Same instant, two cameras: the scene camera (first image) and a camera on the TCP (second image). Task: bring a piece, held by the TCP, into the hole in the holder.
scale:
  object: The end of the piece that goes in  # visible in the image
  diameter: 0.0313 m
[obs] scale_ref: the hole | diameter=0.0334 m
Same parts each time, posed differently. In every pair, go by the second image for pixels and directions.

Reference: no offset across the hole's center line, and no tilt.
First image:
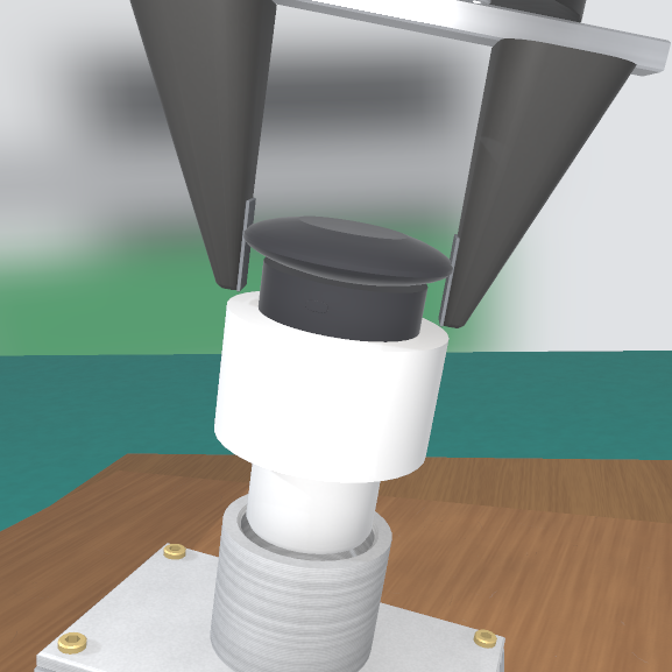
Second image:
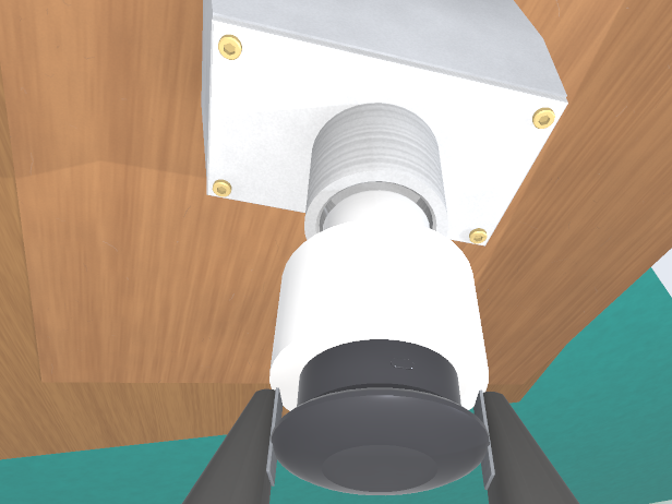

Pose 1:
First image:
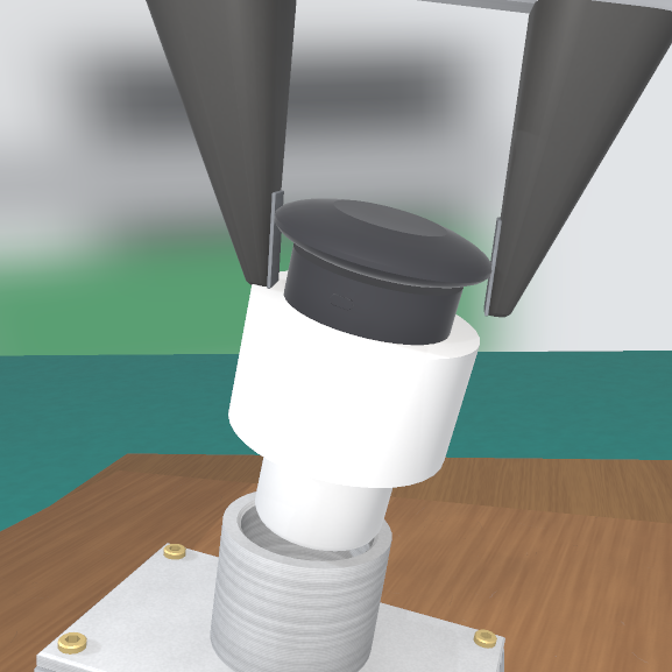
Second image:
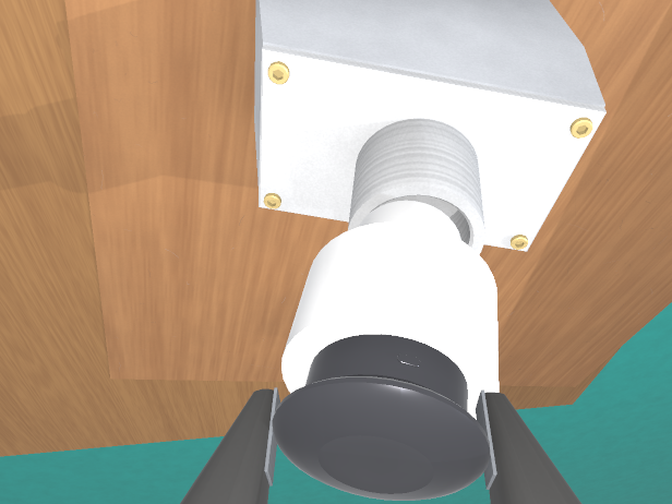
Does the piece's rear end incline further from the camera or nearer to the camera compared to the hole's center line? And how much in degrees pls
5 degrees nearer
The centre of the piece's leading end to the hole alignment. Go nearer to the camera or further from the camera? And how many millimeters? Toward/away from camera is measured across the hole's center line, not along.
4.2 mm further
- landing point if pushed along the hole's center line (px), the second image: (408, 230)
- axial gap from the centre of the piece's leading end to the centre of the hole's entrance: 5.1 mm

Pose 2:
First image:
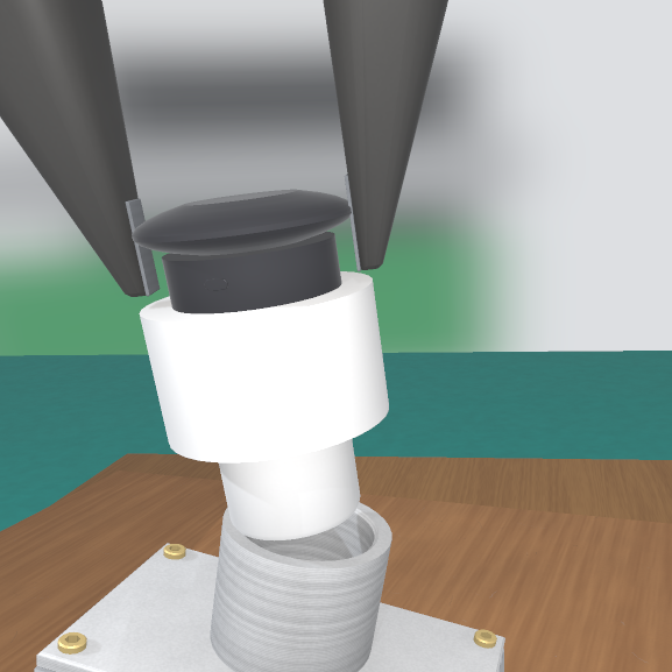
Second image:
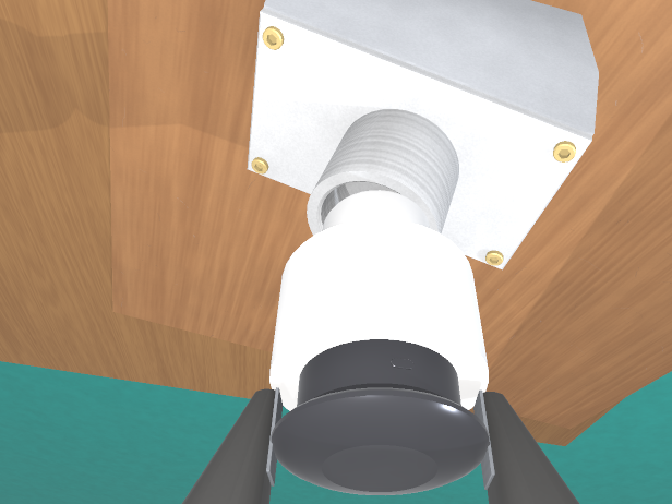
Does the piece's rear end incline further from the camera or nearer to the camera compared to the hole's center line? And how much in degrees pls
5 degrees nearer
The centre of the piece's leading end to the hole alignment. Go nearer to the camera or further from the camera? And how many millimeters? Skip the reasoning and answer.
6.0 mm further
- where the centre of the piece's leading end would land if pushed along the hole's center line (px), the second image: (381, 217)
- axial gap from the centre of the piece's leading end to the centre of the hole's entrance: 5.9 mm

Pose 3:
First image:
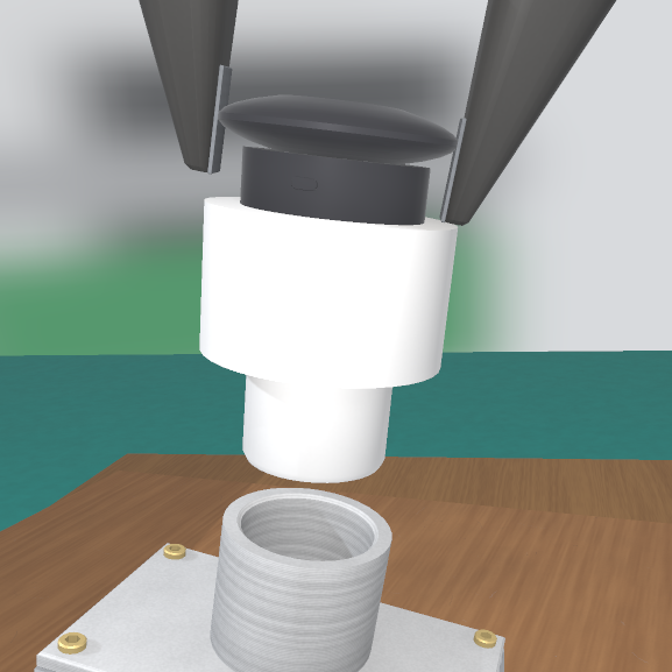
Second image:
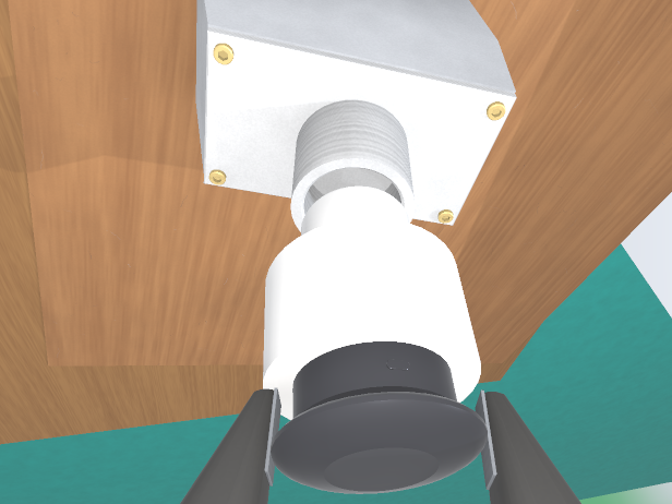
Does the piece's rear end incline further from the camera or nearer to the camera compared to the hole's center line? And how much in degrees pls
1 degree further
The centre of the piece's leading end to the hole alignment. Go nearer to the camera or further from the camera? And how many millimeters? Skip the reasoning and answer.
15.7 mm further
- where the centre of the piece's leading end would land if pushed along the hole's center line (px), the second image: (353, 172)
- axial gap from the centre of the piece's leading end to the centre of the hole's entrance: 24.9 mm
